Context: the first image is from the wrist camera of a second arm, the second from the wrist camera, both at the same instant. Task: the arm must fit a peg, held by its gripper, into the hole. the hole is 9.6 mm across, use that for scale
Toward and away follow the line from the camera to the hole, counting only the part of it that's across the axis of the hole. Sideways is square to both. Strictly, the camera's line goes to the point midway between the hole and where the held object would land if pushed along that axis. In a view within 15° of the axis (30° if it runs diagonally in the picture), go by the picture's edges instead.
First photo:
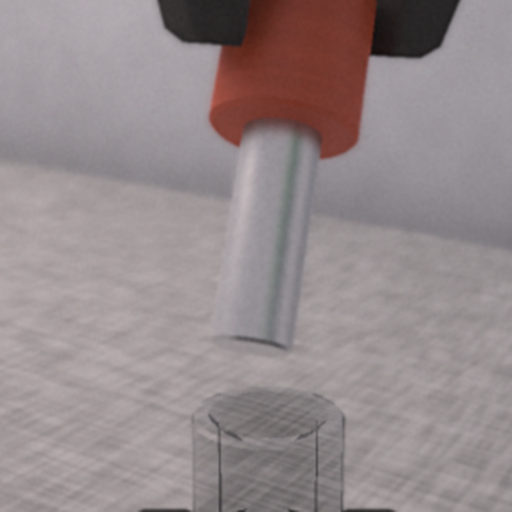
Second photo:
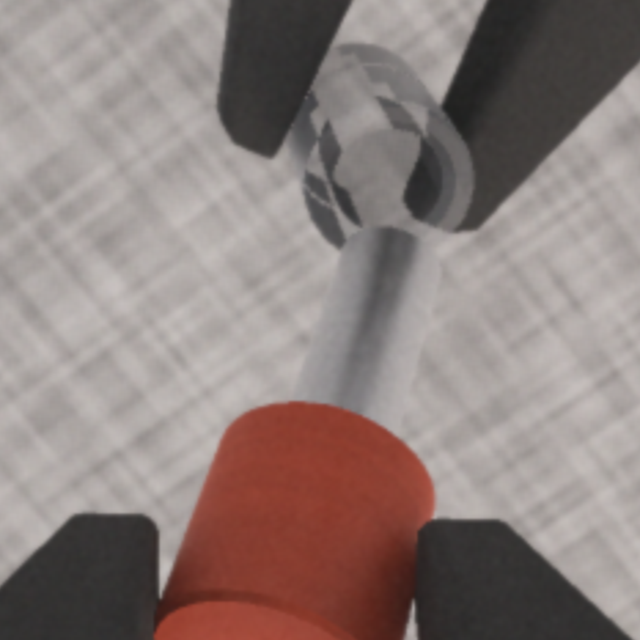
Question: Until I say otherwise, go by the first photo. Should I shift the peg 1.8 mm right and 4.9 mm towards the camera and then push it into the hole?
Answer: No. Swing the peg's back end 8° left and 29° towards the camera, pivoting on its leading end. Then make that move, and slide it straight in.
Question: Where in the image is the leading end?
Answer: (250, 348)
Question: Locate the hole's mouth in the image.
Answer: (268, 413)
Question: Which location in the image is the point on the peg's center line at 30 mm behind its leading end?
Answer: (291, 76)
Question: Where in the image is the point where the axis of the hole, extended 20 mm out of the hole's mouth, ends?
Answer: (269, 209)
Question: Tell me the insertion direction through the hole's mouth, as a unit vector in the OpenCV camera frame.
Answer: [0.00, 0.98, 0.21]
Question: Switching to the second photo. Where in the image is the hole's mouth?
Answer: (389, 185)
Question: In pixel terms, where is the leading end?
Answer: (391, 261)
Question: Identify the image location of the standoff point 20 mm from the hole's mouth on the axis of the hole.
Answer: (431, 269)
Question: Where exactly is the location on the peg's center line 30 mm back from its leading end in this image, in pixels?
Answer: (303, 548)
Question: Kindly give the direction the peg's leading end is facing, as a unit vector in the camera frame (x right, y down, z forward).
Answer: [0.29, -0.60, 0.75]
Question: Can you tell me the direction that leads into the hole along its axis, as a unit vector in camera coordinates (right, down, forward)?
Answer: [-0.05, -0.27, 0.96]
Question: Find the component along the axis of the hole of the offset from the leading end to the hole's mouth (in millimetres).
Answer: 4.8 mm
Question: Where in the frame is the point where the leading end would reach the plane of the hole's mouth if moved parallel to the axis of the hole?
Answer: (382, 241)
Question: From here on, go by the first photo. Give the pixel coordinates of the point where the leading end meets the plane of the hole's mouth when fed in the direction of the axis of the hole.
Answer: (250, 394)
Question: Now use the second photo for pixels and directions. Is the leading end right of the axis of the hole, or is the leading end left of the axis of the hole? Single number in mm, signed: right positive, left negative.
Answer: -2.6
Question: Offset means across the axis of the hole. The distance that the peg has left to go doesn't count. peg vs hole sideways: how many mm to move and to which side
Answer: 2.6 mm, right
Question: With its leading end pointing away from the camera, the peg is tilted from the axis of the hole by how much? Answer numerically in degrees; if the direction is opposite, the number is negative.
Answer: -13
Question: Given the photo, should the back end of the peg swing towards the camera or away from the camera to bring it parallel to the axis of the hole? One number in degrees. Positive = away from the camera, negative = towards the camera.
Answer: -13
